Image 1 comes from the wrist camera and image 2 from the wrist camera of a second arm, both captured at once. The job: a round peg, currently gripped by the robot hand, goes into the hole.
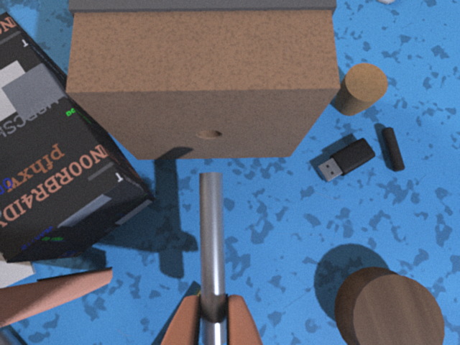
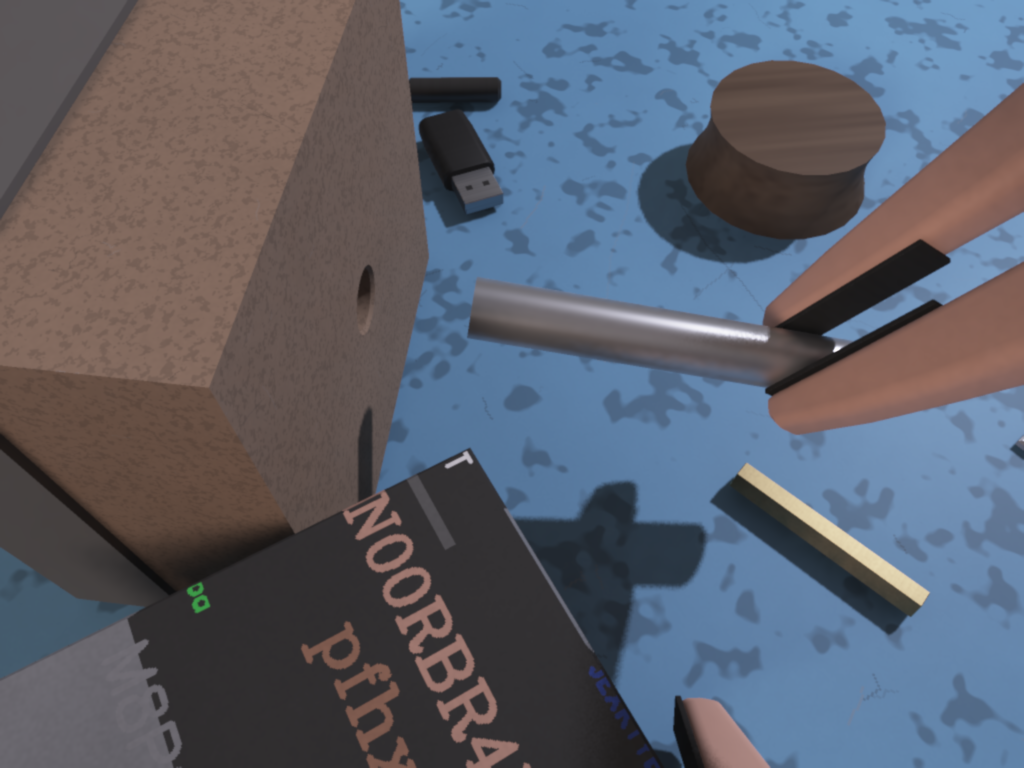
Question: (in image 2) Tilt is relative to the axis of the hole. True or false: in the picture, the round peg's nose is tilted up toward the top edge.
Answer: True
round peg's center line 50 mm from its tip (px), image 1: (212, 274)
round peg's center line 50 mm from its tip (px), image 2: (718, 349)
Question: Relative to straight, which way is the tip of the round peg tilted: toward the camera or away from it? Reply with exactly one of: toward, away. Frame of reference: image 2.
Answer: toward
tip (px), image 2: (472, 307)
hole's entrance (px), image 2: (366, 299)
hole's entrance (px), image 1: (209, 134)
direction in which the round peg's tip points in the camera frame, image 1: [-0.03, -0.99, 0.11]
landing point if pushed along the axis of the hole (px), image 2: (366, 297)
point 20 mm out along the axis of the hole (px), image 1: (209, 171)
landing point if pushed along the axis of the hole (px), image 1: (210, 134)
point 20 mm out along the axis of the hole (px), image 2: (466, 309)
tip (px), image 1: (210, 173)
